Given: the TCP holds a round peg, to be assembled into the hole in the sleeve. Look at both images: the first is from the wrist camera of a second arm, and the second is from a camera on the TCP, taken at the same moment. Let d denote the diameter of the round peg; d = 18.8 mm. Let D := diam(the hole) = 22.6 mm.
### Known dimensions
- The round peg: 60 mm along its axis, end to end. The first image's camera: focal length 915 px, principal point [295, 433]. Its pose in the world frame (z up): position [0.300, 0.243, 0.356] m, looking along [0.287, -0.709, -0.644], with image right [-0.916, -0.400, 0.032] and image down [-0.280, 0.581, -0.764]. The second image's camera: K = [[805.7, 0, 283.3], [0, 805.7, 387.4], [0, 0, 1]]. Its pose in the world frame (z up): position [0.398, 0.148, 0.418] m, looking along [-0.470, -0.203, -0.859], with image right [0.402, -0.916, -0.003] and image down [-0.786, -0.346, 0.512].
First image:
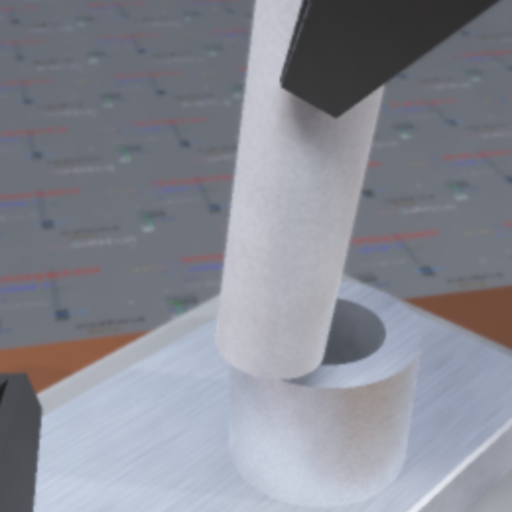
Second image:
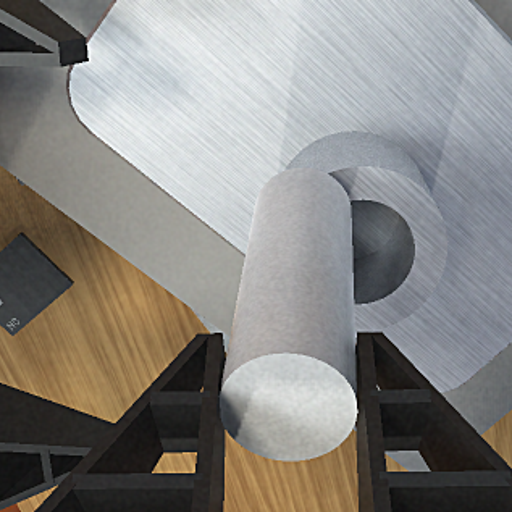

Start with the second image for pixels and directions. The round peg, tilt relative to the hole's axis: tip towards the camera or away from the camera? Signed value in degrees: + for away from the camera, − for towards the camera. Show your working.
Tip at [302, 214]
50 mm back along its center line: [290, 367]
If it were straight, that would be at [309, 330]
The difference has a component of 34.9 px away from the camera
At about 6.23 px/mm, that's 34.9 / 6.23 = 5.6 mm
Its tail end leans asin(5.6 / 50) = 6° that way, so its tip points towards the camera
=> -6

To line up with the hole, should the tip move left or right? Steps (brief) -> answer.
Tip at [302, 214], hole at [359, 253]
Gap along the axis ≈ 4.5 mm
Pushed straight in, it lands at [302, 206]
Its miss has a component of 50.0 px left
Scale that way ≈ 4.99 px/mm
Offset = 50.0 / 4.99 = 10.0 mm
=> right

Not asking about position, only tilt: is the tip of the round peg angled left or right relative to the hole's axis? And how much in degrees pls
right, 4°

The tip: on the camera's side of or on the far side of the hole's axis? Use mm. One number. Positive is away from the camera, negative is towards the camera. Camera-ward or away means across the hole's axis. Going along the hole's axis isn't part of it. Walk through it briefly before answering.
The second image: tip at [302, 214], hole at [359, 253]
The first image: tip at [270, 344], hole at [324, 329]
Let g be the gap along the axis, d the offset away from the second image's camera, and s the offset to the right in the second image
s ≈ -10.0 mm
In the second image it looks -9.9 mm out along the axis: 0.37 g + 0.92 d + 0.07 s = -9.9
In the first image it looks -3.1 mm out along the axis: 0.83 g + 0.12 d + 0.54 s = -3.1
Solving: g = 4.5 mm, d = -11.8 mm
=> -11.8
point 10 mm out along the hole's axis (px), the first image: [327, 282]
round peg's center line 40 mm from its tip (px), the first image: [308, 121]
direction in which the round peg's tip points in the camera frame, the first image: [-0.15, 0.72, 0.67]
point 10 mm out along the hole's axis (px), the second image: [363, 272]
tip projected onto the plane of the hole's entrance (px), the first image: [269, 365]

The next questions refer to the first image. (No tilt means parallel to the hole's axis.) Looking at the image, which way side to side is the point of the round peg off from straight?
Left
